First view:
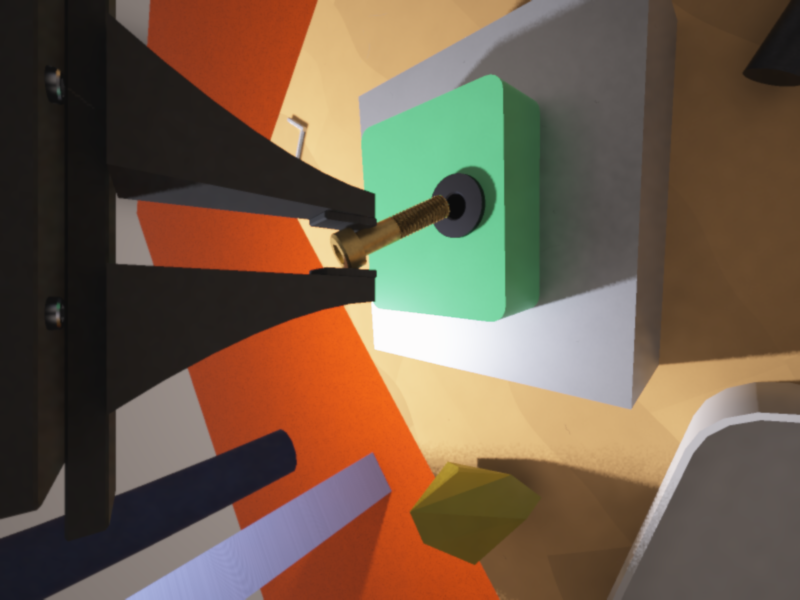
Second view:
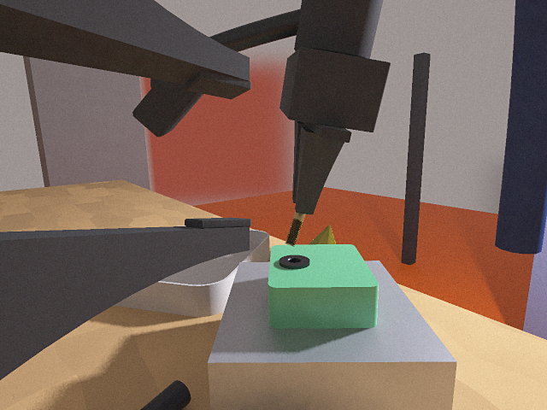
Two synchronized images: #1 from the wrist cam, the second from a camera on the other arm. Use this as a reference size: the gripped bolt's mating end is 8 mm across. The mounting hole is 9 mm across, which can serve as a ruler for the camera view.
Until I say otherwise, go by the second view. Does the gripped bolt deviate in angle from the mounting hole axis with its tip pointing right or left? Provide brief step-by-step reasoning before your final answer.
Tip at [289, 245]
20 mm back along its center line: [298, 219]
If it were straight, that would be at [289, 218]
The difference has a component of 9.1 px right
At about 1.38 px/mm, that's 9.1 / 1.38 = 6.6 mm
Its tail end leans asin(6.6 / 20) = 19° that way, so its tip points left
Final answer: Left
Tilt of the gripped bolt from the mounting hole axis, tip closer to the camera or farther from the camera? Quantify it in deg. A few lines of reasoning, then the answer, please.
If it were straight, the gripped bolt would be seen about 71° from end-on
It's seen about 94° from end-on
Its tail end leans 94 - 71 = 23° farther from the camera, so its tip points closer to the camera
Final answer: 23° closer
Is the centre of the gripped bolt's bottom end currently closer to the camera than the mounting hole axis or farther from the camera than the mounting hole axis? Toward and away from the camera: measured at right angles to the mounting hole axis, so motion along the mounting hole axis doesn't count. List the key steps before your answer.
The second view: tip at [289, 245], mounting hole at [294, 260]
The first view: tip at [442, 206], mounting hole at [454, 206]
Let g be the gap along the axis, d the offset away from the second view's camera, and s the offset to the right in the second view
s ≈ -3.4 mm
In the second view it looks 10.9 mm out along the axis: 0.93 g + 0.37 d = 10.9
In the first view it looks 0.3 mm across the axis (down is positive): 0.99 d + 0.17 s = 0.3
Solving: g = 11.4 mm, d = 0.9 mm
Final answer: Farther
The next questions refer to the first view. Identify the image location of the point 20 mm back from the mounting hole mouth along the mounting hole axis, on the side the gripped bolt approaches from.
[417, 202]
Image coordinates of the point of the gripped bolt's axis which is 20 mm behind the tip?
[391, 229]
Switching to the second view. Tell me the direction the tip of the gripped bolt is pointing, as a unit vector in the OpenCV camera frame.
[-0.33, 0.93, -0.16]
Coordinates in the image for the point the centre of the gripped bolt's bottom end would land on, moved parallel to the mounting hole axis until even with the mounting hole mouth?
[289, 259]
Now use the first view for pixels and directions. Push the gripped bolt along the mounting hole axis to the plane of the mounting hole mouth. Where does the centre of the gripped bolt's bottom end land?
[462, 207]
